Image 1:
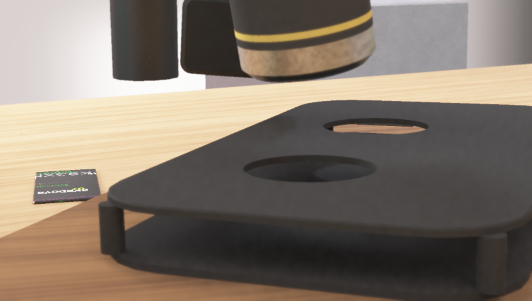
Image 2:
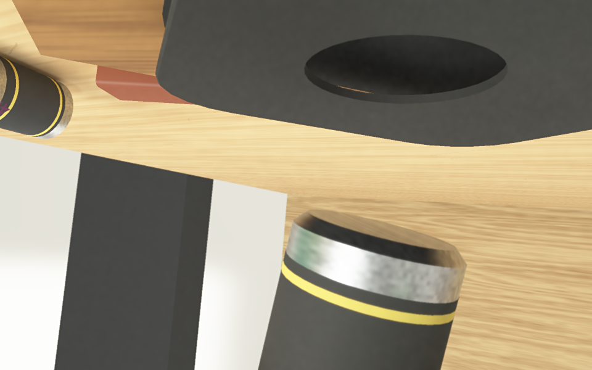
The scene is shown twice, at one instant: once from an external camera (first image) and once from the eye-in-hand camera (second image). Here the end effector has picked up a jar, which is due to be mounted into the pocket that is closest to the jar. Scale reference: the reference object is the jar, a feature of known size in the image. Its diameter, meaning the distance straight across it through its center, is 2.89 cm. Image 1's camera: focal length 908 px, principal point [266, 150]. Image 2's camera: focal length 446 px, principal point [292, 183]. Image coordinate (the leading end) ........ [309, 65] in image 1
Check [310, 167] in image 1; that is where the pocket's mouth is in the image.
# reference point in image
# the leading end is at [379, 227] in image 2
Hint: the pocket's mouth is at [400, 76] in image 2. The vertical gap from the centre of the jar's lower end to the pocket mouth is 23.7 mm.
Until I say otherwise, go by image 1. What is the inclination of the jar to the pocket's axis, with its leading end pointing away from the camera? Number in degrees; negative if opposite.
9

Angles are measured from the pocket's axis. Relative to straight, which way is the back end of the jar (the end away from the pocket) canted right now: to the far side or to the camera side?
Camera side

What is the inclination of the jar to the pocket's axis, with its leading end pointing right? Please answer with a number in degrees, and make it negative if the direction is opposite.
8

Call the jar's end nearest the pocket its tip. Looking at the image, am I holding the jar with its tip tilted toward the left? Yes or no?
No

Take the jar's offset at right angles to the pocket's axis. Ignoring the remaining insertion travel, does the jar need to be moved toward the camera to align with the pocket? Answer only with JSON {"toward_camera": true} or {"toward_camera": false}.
{"toward_camera": false}

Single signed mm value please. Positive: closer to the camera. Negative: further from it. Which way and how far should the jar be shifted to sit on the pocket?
-7.0
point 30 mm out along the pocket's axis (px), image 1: [309, 33]
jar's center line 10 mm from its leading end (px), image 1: [302, 19]
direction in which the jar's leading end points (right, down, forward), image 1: [0.16, 0.93, 0.32]
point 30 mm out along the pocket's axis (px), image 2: [388, 270]
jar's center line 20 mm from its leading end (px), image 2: [351, 342]
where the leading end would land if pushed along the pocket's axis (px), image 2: [388, 89]
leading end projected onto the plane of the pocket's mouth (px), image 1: [310, 174]

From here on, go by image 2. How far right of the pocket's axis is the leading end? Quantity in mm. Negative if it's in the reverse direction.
-1.8

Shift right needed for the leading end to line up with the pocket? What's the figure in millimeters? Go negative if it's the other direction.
1.8
